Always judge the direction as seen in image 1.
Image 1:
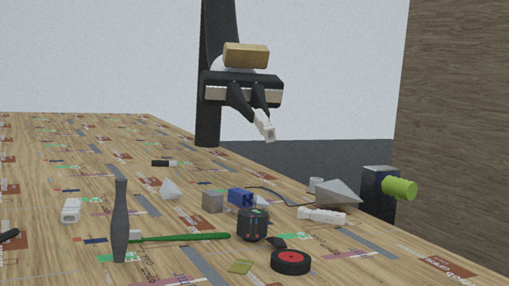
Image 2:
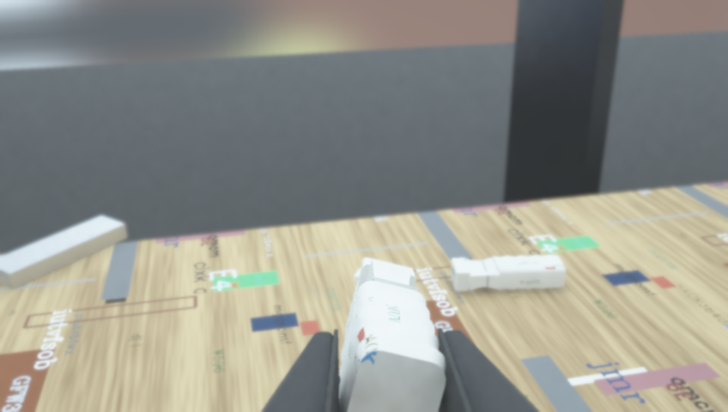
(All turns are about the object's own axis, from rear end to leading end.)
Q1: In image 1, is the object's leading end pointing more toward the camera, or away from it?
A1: Toward
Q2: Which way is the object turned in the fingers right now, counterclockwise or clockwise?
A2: Counterclockwise
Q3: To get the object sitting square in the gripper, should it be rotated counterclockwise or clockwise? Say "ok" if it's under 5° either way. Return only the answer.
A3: Clockwise
